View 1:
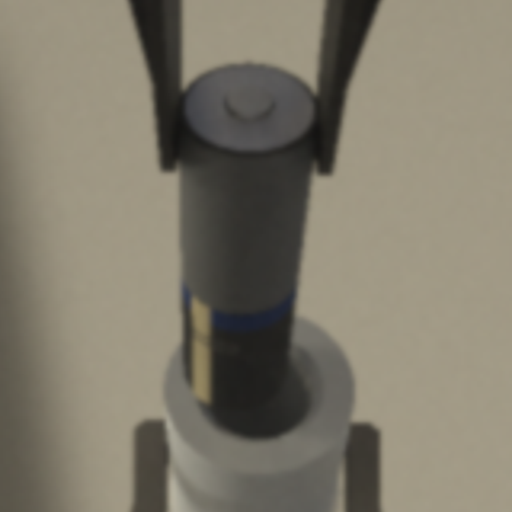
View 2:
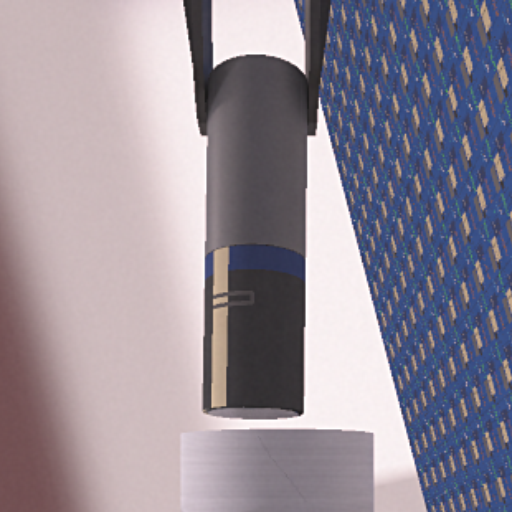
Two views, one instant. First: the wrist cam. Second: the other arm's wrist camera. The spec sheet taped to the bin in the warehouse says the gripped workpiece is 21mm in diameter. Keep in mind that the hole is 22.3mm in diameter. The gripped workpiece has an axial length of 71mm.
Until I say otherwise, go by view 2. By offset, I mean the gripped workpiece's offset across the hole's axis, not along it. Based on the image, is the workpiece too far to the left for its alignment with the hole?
Yes

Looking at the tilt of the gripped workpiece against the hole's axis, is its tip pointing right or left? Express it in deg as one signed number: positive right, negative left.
-1

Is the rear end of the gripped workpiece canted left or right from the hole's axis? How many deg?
Right, 1°

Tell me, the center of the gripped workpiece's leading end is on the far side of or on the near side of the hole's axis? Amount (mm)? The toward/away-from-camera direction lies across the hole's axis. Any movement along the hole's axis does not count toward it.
Far side, 2 mm
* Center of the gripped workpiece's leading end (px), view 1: [235, 366]
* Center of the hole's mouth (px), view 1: [259, 387]
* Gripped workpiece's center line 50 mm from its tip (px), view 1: [244, 196]
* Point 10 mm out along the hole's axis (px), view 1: [261, 361]
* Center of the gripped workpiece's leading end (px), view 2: [253, 414]
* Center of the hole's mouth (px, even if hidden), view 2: [277, 434]
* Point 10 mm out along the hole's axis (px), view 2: [277, 385]
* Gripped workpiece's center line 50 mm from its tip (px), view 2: [256, 176]
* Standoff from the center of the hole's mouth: 4 mm
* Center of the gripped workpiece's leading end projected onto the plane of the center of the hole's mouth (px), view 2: [253, 435]
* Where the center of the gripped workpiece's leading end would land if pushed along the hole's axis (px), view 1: [235, 377]

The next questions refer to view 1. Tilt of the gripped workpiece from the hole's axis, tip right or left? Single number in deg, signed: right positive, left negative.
-1
